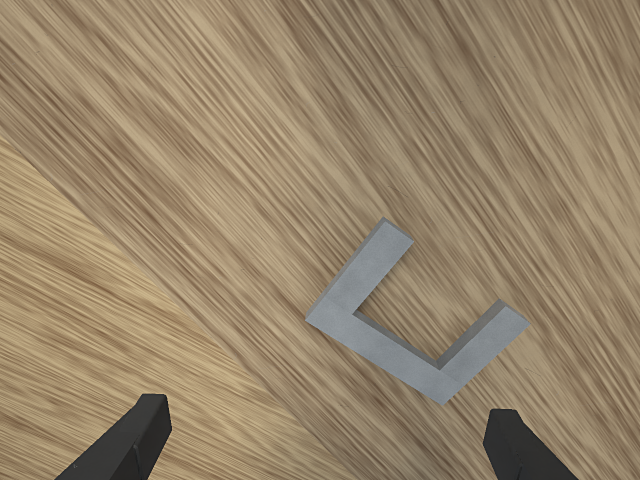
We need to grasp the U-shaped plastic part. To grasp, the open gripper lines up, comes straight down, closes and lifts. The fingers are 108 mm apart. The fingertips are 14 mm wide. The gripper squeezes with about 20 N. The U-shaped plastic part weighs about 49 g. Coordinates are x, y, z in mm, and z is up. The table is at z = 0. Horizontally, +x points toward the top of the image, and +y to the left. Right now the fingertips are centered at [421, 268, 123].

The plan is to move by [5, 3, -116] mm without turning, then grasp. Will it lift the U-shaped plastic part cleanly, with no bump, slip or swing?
Yes

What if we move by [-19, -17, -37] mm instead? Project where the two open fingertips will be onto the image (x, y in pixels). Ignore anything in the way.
[246, 384] and [487, 394]

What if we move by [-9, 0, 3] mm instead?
[170, 439] and [484, 454]

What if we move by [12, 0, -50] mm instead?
[211, 308] and [448, 317]

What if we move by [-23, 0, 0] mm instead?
[178, 461] and [475, 475]

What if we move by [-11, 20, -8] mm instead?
[130, 417] and [417, 430]

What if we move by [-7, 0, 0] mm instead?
[173, 428] and [482, 442]

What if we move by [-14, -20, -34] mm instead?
[250, 378] and [496, 389]

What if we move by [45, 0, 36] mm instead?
[70, 381] and [585, 403]
